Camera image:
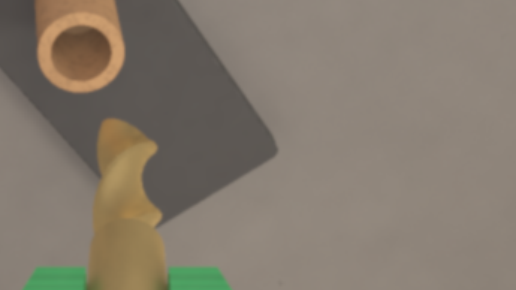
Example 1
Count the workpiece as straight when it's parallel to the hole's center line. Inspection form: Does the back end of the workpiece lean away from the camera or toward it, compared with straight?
The back end leans 11.1° toward the camera.

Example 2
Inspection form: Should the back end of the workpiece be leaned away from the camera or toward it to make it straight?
The back end should be leaned 11.1° away from the camera.

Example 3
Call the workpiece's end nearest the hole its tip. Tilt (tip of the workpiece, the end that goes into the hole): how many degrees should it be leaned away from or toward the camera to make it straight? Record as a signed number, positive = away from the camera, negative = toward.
-11.1°

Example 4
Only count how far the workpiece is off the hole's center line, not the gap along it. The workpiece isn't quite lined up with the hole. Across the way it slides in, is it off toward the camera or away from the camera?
away

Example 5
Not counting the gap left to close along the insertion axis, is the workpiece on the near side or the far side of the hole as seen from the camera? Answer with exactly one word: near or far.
far

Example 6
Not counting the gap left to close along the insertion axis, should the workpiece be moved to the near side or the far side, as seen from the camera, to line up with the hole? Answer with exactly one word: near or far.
near

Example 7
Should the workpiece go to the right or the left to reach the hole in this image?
The left

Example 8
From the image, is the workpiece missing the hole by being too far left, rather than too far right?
No

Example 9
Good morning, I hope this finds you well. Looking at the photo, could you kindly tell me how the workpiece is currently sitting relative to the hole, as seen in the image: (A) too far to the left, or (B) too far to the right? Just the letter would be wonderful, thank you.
B

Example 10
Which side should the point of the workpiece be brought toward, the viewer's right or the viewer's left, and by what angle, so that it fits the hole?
The viewer's left, 4.2°
